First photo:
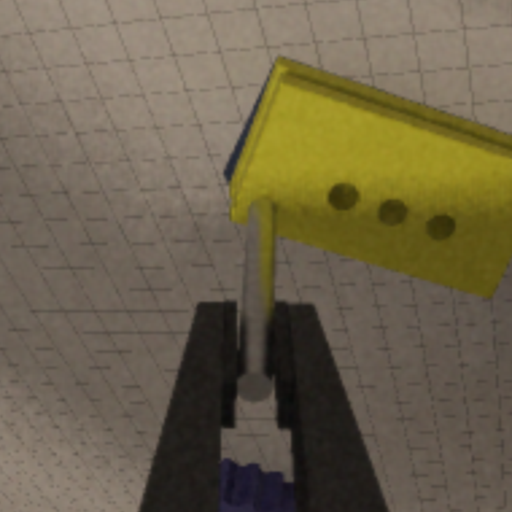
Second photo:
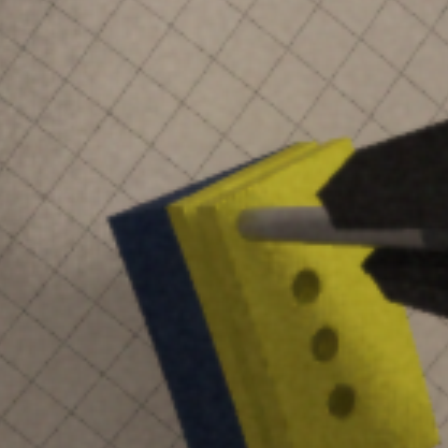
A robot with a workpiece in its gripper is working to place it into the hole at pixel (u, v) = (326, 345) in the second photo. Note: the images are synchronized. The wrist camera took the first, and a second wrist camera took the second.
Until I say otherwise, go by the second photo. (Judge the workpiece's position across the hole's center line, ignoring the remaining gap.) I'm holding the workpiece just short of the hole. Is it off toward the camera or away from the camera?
It's off toward the camera.
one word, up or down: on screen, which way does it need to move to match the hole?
down
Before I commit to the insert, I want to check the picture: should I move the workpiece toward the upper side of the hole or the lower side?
Move it toward the lower side in the picture.
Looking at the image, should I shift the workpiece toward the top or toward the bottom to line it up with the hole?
Shift it toward the bottom of the image.
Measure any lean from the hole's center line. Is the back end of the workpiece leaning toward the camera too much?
Yes
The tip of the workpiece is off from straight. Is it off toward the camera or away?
away
